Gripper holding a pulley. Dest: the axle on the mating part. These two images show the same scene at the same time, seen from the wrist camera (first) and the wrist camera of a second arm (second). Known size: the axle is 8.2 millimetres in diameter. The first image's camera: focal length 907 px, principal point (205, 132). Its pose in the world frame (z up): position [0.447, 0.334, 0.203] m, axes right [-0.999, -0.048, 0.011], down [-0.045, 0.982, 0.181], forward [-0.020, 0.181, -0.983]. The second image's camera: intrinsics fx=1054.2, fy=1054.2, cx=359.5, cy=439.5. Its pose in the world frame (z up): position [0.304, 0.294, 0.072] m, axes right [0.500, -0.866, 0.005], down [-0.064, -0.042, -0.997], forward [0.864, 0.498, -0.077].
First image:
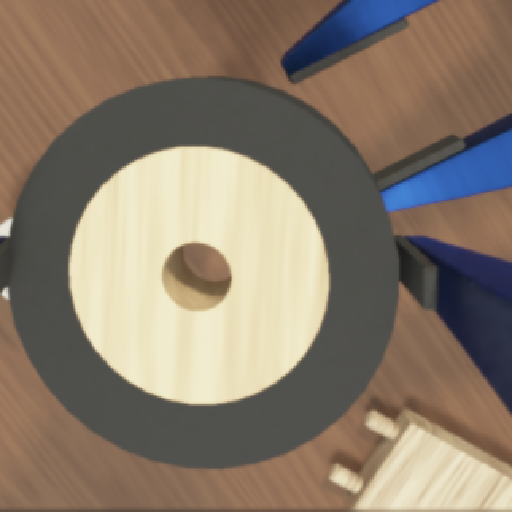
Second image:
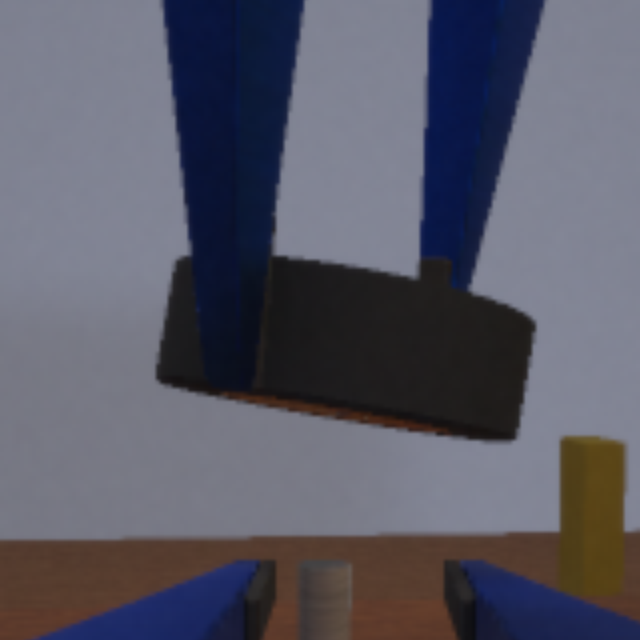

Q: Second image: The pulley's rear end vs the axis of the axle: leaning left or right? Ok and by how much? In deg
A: 9° right
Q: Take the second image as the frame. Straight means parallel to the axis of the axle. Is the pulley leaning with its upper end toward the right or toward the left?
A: Its upper end is leaning toward the right.
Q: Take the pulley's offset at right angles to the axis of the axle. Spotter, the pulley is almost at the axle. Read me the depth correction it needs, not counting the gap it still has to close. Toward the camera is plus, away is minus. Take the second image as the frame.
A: +4 mm
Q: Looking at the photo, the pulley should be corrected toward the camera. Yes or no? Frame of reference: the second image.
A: Yes
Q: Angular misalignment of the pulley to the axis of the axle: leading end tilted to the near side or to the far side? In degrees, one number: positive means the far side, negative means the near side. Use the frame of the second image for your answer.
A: -5
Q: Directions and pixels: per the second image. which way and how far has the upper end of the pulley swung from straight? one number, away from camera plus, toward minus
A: +5°
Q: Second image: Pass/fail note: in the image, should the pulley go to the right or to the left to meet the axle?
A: To the left
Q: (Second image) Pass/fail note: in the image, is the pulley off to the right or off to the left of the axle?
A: Off to the right
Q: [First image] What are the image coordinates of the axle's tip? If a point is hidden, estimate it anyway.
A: (233, 210)
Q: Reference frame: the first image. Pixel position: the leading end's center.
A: (213, 250)
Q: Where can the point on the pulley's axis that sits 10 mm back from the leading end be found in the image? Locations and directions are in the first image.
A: (204, 264)
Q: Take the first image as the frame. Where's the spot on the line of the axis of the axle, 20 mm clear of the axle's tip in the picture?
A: (238, 243)
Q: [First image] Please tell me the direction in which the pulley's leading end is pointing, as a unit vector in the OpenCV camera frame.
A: [0.14, -0.08, 0.99]
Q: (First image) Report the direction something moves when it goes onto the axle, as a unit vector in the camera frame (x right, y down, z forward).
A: [-0.01, -0.18, 0.98]
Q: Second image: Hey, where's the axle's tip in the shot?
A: (324, 564)
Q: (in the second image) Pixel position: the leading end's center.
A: (335, 413)
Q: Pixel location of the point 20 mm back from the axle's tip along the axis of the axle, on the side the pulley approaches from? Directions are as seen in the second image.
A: (324, 433)
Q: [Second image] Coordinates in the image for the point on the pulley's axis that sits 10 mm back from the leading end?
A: (346, 349)
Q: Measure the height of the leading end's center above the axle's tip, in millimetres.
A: 23
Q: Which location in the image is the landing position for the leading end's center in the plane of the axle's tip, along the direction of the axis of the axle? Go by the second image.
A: (335, 559)
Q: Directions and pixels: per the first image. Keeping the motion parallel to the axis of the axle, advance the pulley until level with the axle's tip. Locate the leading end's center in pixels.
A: (211, 212)
